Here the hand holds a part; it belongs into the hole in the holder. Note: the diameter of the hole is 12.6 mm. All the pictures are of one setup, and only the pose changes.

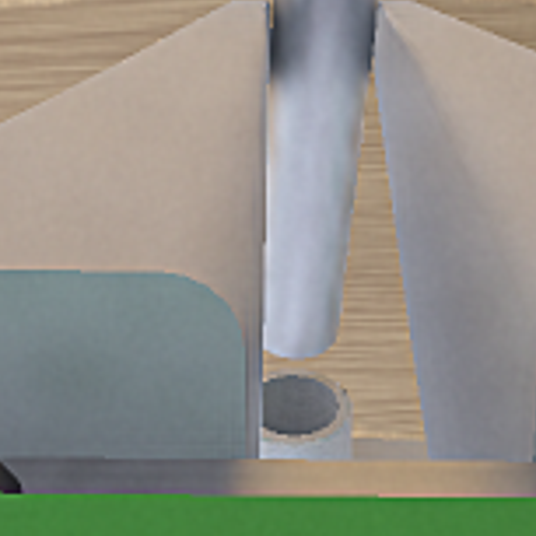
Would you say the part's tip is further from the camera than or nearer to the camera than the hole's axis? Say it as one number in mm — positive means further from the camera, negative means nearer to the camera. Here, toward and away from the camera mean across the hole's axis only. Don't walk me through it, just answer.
0
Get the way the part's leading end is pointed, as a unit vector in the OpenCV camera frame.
[-0.07, 0.89, 0.44]

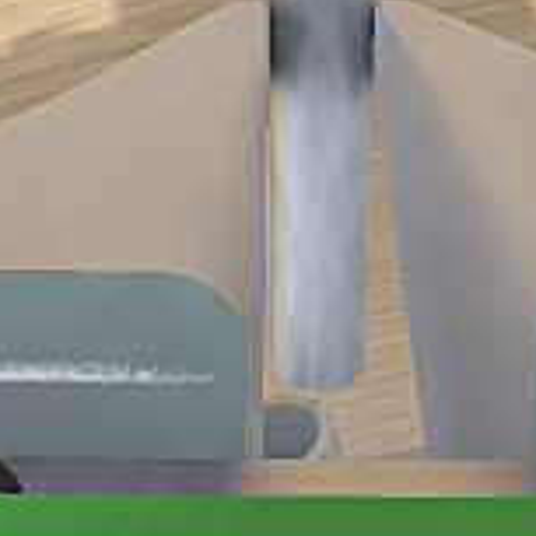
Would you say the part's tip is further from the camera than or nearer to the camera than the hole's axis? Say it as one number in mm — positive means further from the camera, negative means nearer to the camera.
9
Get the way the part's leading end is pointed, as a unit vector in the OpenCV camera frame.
[0.00, 0.96, 0.28]

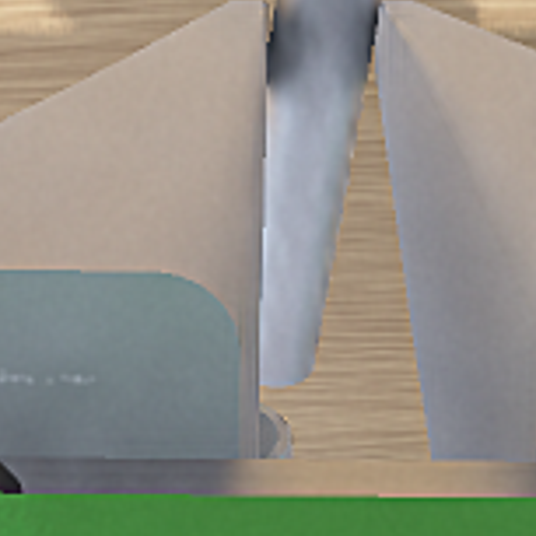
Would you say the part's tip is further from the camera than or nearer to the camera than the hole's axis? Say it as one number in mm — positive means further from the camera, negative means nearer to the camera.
0
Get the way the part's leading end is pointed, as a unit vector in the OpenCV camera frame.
[-0.15, 0.95, 0.28]

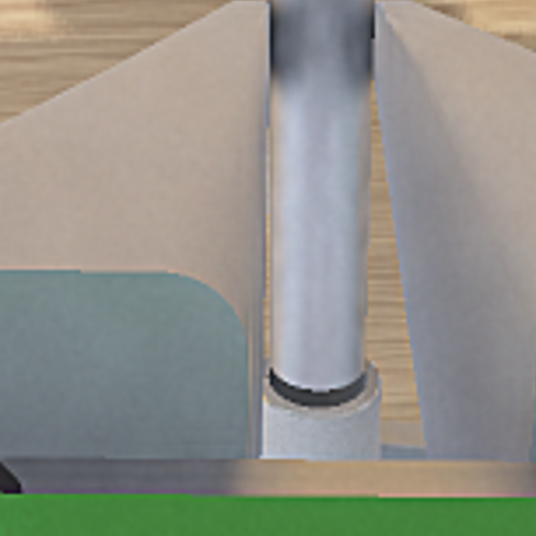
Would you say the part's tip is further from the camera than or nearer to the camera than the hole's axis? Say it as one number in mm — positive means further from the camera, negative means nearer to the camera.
0
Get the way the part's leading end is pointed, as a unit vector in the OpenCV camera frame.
[0.00, 0.96, 0.28]

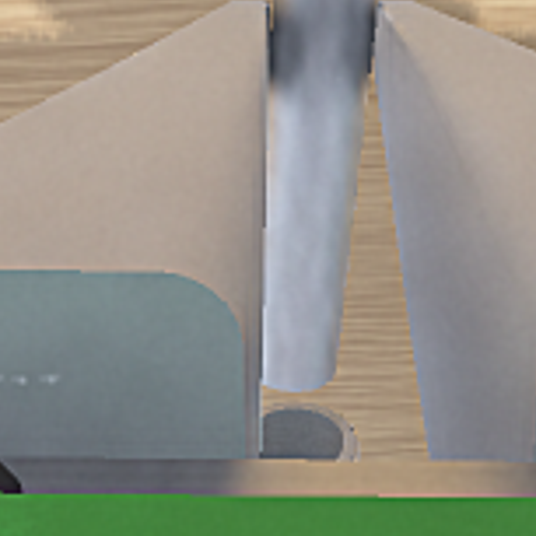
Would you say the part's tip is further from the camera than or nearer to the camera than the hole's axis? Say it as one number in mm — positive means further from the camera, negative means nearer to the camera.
2
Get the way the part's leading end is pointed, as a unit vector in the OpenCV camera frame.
[-0.08, 0.96, 0.27]

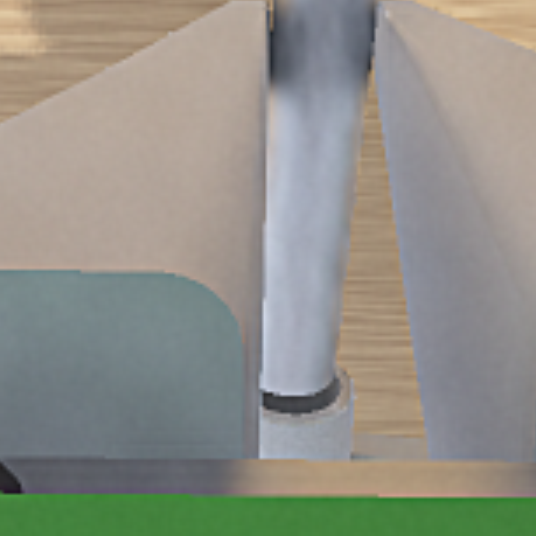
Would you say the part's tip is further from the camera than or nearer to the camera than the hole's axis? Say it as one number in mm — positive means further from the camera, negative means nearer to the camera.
-1
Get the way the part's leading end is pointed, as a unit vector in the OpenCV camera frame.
[-0.09, 0.97, 0.24]

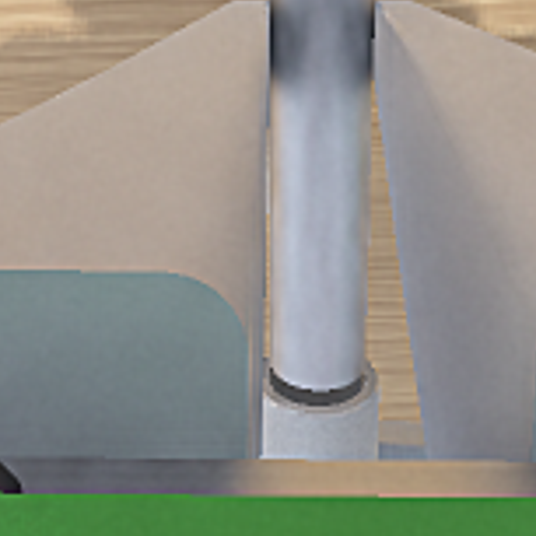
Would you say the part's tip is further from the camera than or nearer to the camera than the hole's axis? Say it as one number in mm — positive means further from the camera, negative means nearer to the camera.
-2
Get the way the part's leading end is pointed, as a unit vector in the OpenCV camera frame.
[0.00, 0.96, 0.28]
